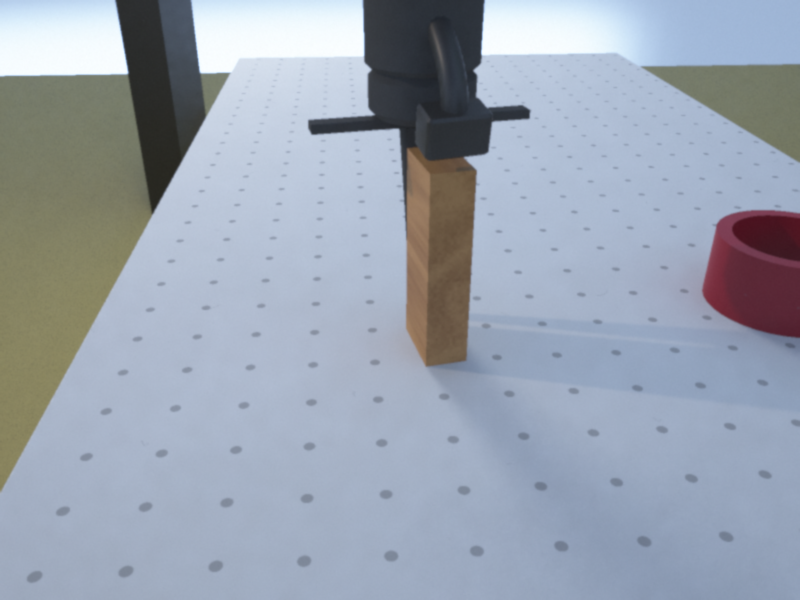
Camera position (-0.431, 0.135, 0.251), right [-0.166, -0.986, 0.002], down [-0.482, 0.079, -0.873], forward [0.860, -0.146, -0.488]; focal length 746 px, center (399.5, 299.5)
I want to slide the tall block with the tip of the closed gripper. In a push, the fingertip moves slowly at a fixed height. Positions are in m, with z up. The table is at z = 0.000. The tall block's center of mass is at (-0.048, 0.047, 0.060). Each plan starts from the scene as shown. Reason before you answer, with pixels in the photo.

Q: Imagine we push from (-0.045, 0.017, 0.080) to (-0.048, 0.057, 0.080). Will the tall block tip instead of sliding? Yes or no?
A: Center of mass: (437, 257)
Path: (487, 220) to (422, 227)
The push is 0.080 m up, and the edge of the base is 0.013 m past the center of mass.
Tipping takes table friction over about 0.2, and most tables have more.
Answer: Yes

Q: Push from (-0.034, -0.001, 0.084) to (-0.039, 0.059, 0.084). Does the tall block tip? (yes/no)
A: Center of mass: (437, 257)
Path: (512, 205) to (415, 215)
The push is 0.084 m up, and the edge of the base is 0.014 m past the center of mass.
Tipping takes table friction over about 0.2, and most tables have more.
Answer: yes
